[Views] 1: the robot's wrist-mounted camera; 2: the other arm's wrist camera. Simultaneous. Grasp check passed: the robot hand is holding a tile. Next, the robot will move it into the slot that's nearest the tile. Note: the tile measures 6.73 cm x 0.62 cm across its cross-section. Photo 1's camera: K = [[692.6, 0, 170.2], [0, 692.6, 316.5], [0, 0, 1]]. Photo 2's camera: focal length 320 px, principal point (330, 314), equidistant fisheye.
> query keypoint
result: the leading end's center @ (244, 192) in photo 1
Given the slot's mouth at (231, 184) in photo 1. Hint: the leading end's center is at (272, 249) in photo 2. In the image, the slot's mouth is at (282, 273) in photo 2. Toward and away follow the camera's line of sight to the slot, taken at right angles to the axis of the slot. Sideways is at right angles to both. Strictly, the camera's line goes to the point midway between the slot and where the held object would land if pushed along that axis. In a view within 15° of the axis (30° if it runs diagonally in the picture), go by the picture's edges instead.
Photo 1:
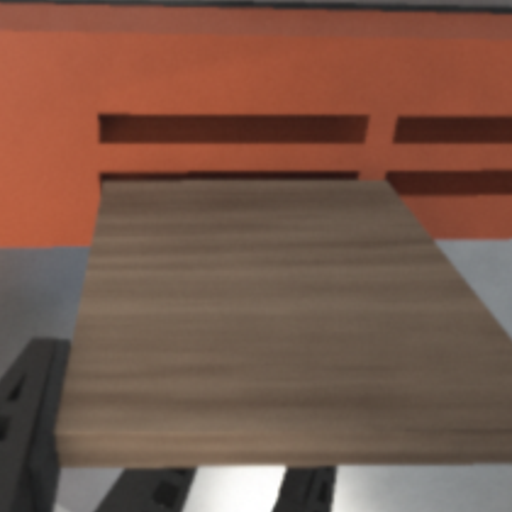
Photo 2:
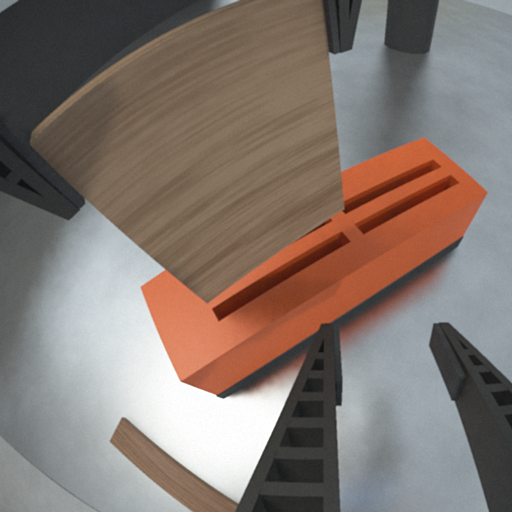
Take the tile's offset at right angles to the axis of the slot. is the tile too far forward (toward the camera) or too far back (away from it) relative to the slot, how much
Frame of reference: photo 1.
too far forward, 3.1 mm
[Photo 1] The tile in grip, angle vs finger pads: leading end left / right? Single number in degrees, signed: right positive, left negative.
0
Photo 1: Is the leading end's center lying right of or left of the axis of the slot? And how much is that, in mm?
1.9 mm right
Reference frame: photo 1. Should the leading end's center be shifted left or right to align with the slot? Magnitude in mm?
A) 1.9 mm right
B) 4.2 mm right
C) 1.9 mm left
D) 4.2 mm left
C
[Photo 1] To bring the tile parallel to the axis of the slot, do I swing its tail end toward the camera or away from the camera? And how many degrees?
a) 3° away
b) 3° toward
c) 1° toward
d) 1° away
a
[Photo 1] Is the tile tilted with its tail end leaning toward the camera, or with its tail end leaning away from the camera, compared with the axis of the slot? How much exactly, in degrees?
3° toward
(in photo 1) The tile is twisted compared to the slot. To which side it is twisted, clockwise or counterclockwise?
Counterclockwise
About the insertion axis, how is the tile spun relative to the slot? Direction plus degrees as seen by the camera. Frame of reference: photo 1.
CCW 2°
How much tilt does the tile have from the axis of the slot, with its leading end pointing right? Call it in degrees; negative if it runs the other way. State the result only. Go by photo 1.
5
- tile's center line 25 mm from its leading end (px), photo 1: (256, 236)
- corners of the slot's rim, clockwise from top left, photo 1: (99, 171), (359, 170), (355, 196), (99, 198)
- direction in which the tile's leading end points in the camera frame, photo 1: [-0.01, -0.52, 0.85]
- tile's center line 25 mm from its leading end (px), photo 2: (254, 212)
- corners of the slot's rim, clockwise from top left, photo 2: (211, 308), (341, 231), (351, 241), (218, 321)
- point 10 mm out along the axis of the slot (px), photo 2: (278, 261)
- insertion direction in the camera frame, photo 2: [0.01, 0.36, 0.93]
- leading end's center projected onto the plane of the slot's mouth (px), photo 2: (278, 267)
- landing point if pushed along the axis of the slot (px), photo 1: (232, 171)
